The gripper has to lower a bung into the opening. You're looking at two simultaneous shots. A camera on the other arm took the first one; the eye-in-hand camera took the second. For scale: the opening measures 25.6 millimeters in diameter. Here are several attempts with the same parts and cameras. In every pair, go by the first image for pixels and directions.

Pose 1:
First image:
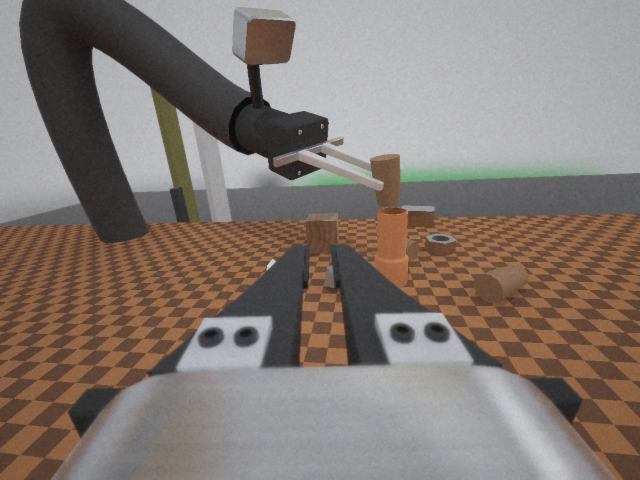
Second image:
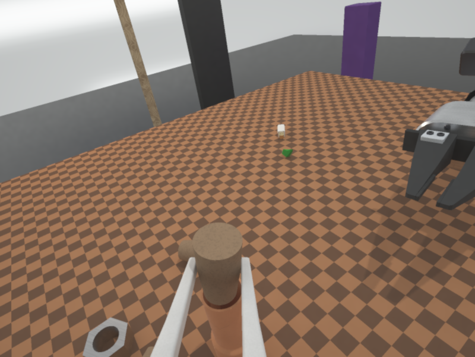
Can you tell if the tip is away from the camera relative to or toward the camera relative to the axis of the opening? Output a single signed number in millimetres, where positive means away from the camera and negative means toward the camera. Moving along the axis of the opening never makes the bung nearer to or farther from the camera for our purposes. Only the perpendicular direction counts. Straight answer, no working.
2.0
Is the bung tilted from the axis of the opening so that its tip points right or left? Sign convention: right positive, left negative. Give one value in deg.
6
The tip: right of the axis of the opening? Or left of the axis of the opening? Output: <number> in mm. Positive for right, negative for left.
-3.8

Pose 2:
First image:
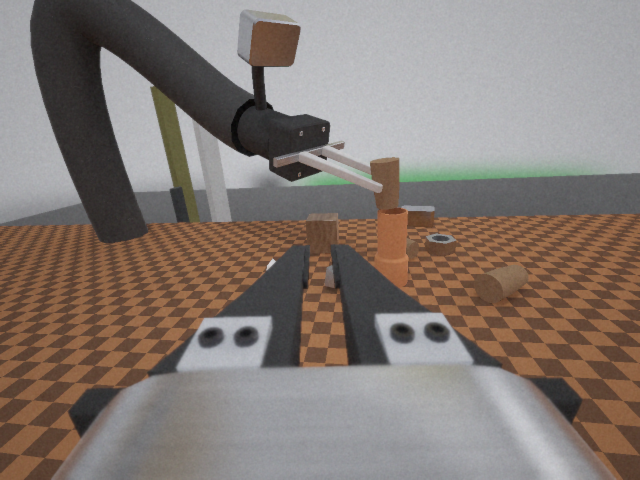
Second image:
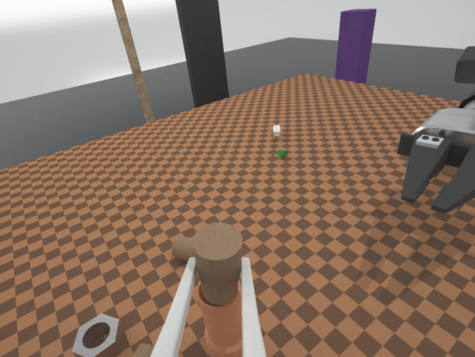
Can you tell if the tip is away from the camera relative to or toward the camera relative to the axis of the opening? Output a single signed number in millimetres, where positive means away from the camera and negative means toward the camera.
0.6
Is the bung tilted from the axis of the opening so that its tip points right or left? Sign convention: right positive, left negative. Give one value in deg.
4
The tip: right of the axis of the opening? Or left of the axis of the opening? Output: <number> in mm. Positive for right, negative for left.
-5.0

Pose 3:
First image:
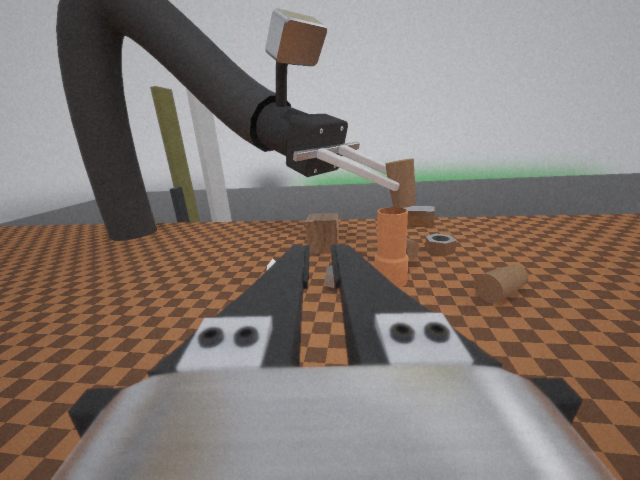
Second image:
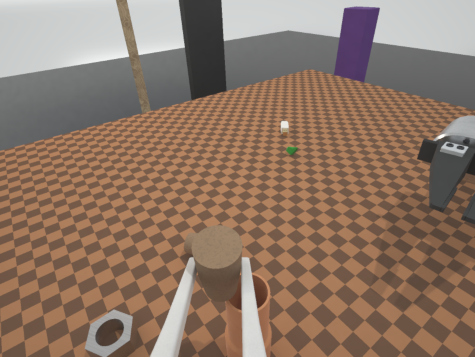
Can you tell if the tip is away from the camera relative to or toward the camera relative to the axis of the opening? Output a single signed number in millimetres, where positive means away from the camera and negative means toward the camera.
12.7
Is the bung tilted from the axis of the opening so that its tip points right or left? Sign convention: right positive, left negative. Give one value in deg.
8
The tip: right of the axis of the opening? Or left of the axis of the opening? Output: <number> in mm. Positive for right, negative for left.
10.7

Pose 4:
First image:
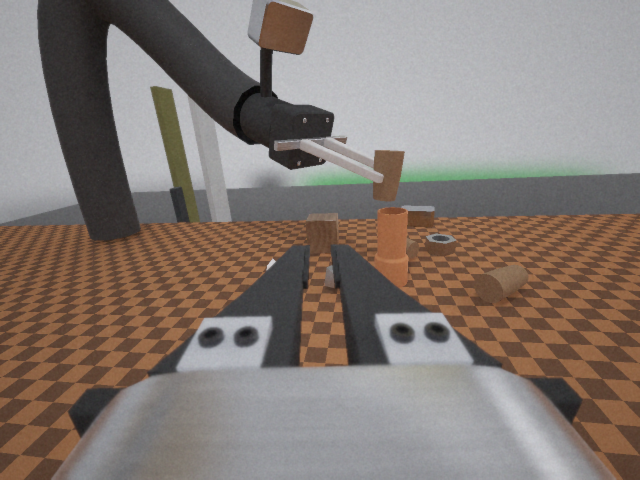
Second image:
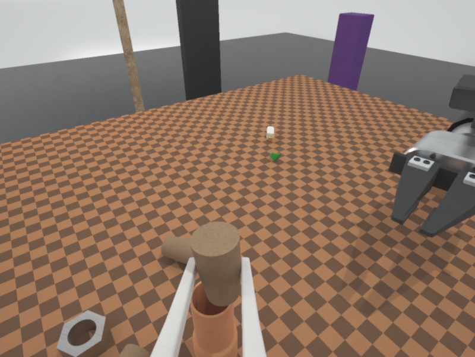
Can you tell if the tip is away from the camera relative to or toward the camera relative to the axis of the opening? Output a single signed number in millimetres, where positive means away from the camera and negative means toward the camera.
-4.5
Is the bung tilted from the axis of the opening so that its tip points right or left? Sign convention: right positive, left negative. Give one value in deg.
-5
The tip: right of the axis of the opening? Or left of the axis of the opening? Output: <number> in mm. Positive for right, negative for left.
-8.0
